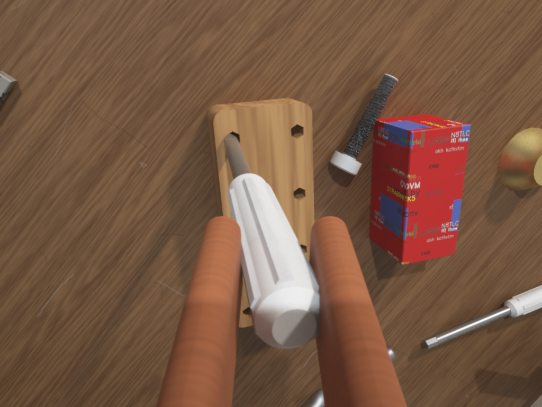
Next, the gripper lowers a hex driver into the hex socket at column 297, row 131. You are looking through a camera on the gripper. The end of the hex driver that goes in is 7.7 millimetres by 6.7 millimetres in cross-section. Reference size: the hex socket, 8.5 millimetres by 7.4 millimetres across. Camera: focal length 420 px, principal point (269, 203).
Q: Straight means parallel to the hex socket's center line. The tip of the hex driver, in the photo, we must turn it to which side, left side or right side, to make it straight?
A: left
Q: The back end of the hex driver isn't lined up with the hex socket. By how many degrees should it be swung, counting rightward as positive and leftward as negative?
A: +6°
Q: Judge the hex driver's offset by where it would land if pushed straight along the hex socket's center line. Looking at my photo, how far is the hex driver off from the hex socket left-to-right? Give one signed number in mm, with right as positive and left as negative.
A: -38.5 mm
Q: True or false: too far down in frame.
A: True
